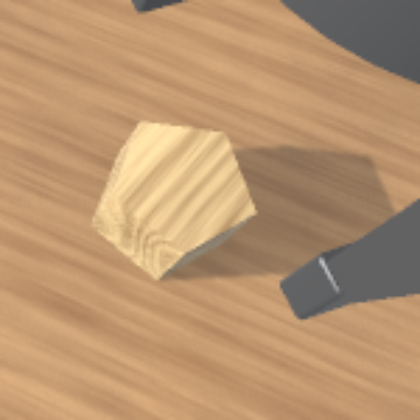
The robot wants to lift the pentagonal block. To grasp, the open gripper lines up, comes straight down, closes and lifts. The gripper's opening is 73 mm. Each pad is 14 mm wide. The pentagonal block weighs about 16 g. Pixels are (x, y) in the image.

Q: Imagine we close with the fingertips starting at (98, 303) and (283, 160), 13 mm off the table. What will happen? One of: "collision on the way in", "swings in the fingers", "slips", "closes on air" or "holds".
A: holds
